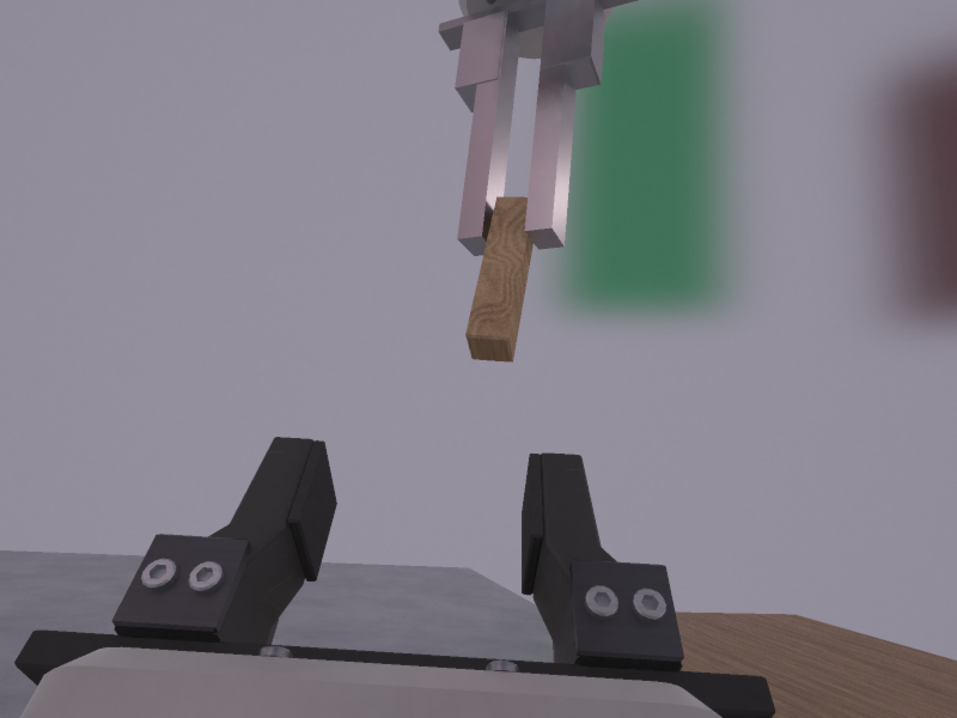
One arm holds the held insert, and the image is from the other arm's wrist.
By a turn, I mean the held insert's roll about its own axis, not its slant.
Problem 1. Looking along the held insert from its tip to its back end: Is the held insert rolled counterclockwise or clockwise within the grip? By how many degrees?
clockwise, 14°
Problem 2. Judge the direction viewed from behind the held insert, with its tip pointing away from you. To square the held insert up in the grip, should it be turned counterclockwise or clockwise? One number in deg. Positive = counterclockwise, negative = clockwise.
-14
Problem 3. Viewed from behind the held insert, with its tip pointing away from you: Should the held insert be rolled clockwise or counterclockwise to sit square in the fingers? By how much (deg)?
clockwise, 14°
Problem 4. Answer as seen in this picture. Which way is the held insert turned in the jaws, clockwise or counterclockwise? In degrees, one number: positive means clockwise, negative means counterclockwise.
14
